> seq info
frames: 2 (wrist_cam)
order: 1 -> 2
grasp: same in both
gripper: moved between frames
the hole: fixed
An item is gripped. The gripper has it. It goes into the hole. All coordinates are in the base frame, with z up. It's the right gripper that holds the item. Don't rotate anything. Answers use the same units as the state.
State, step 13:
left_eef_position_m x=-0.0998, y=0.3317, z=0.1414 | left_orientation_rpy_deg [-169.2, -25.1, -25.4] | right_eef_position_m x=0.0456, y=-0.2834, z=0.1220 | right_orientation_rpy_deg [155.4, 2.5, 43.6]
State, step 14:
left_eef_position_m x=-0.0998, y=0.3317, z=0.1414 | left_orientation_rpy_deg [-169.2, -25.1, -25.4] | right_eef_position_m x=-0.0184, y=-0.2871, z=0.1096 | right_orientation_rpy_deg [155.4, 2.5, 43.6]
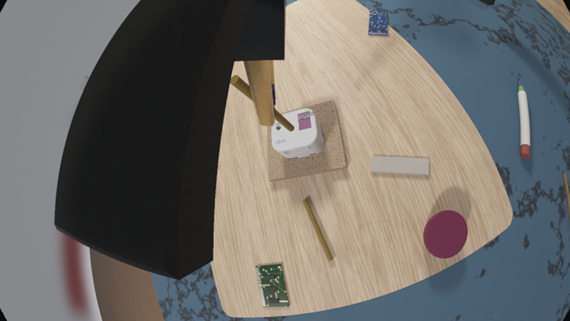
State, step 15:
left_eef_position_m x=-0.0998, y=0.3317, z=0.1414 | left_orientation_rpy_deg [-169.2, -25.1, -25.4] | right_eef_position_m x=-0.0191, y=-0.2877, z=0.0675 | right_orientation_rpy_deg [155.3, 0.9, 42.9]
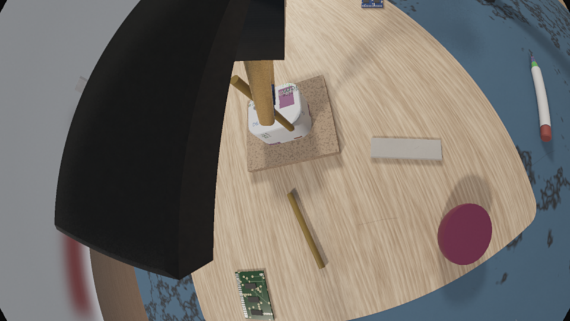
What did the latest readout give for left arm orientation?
[-169.2, -25.1, -25.4]
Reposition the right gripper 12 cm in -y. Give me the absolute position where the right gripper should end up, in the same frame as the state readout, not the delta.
x=-0.0191, y=-0.4077, z=0.0675
